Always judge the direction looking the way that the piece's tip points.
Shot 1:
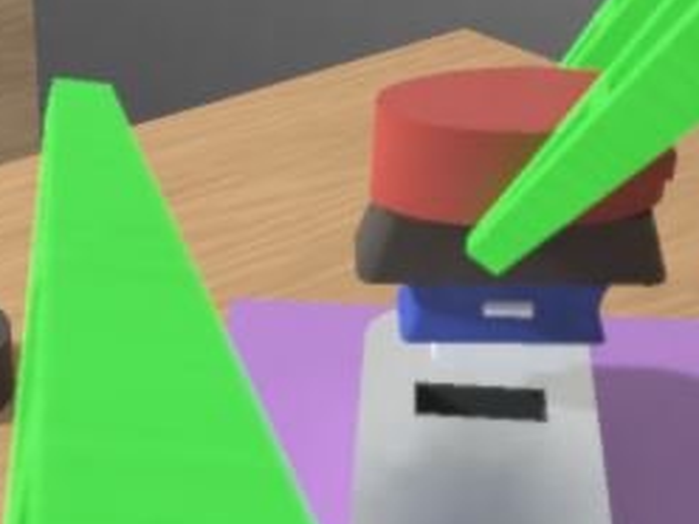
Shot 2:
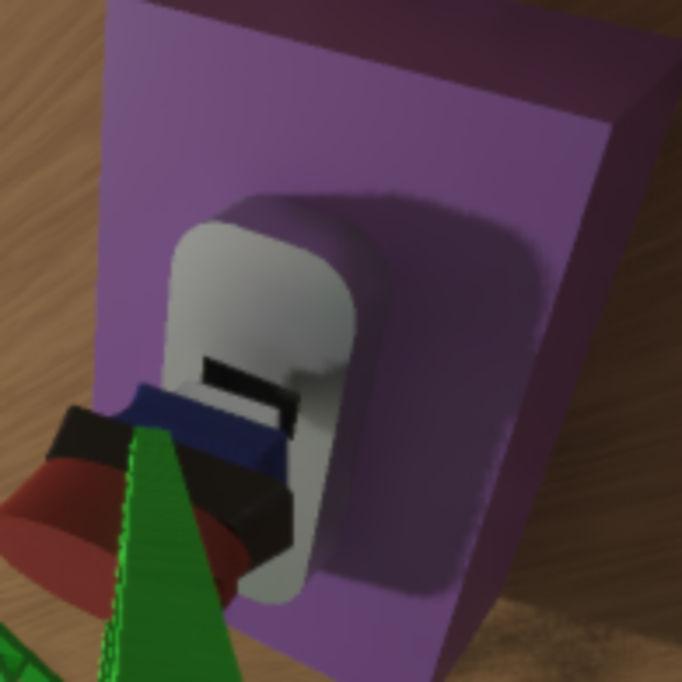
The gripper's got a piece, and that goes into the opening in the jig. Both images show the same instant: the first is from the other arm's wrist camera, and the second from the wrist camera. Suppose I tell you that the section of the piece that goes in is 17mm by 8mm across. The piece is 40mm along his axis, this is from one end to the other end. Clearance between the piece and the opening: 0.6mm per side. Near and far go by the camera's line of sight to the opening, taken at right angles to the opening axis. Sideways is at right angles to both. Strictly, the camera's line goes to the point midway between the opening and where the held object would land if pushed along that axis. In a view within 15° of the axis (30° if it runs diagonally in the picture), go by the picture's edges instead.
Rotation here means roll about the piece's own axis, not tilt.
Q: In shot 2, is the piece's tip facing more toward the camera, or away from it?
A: away

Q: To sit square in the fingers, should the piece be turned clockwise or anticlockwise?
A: clockwise
